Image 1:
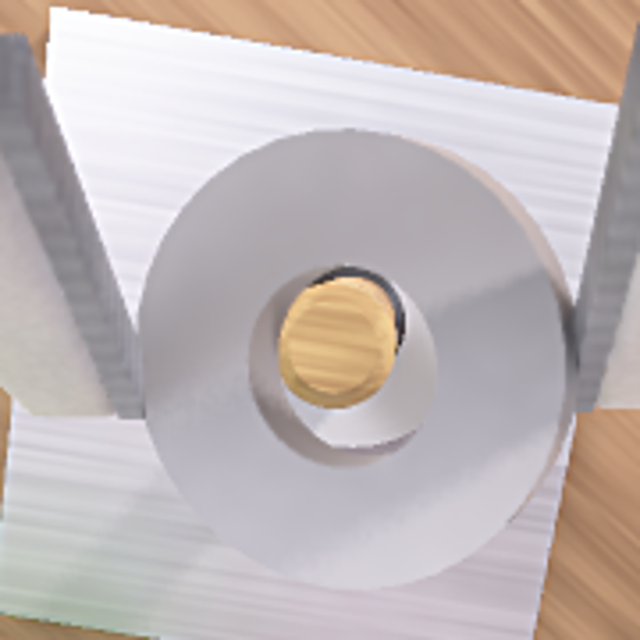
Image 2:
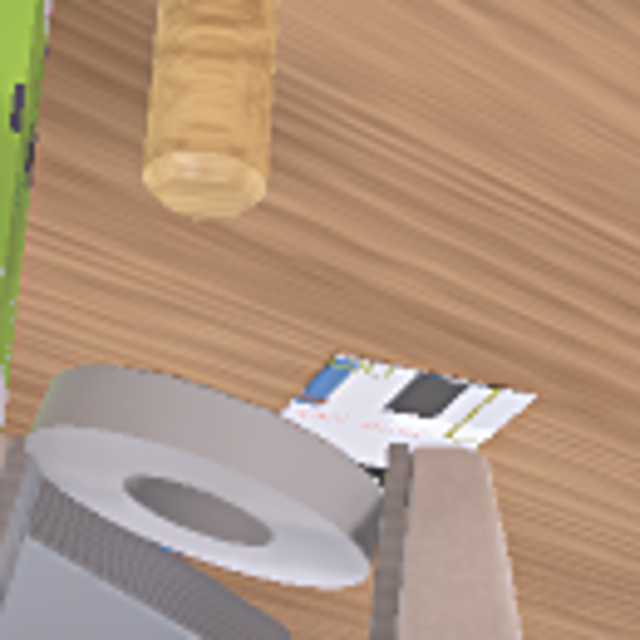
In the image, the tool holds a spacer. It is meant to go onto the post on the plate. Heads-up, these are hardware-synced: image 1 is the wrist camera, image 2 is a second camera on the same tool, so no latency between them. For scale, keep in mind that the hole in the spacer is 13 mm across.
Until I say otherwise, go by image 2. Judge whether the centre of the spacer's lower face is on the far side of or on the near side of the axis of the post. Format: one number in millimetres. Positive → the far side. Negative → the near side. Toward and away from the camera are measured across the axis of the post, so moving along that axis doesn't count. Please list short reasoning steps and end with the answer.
Leading end at (222, 450), post at (203, 199)
Gap along the axis ≈ 23.5 mm
Pushed straight on, it lands at (241, 197)
Its miss has a component of 5.1 px to the near side
Scale that way ≈ 5.65 px/mm
Offset = 5.1 / 5.65 = 0.9 mm
So: -0.9
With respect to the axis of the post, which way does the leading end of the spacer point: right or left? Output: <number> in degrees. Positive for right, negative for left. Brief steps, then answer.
Leading end at (222, 450)
10 mm back along its center line: (178, 561)
If it were straight, that would be at (213, 566)
The difference has a component of 35.5 px left
At about 12.59 px/mm, that's 35.5 / 12.59 = 2.8 mm
Its tail end leans asin(2.8 / 10) = 16° that way, so its leading end points right
So: 16
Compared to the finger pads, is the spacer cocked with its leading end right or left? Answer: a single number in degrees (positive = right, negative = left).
17
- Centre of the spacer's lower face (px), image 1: (367, 360)
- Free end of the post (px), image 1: (333, 347)
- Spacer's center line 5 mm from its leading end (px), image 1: (343, 367)
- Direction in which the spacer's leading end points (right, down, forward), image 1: [0.30, -0.27, 0.92]
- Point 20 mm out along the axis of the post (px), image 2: (186, 412)
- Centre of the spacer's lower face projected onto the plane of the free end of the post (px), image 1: (372, 342)
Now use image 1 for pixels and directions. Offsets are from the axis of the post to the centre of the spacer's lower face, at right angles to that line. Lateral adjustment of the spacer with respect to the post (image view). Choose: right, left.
Left
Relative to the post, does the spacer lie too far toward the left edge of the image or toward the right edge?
It lies too far toward the right edge.
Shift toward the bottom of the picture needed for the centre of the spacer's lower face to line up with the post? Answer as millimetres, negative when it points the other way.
0.4
